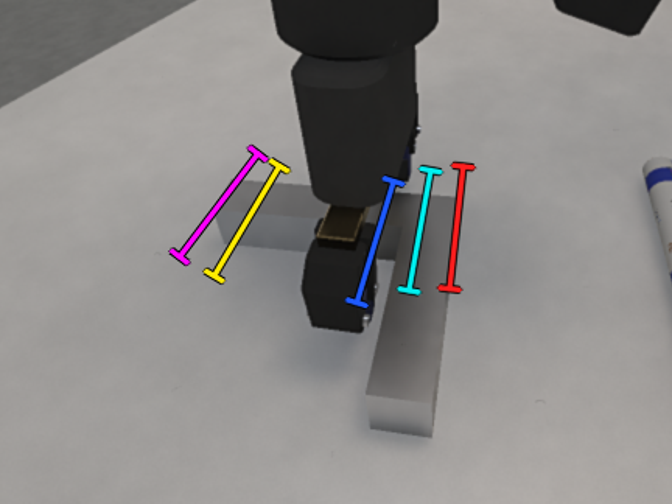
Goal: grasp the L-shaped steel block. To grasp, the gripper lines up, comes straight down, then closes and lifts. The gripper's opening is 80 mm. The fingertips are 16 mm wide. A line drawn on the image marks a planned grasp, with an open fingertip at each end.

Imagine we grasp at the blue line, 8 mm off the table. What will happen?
It's held firmly, and lifts cleanly.
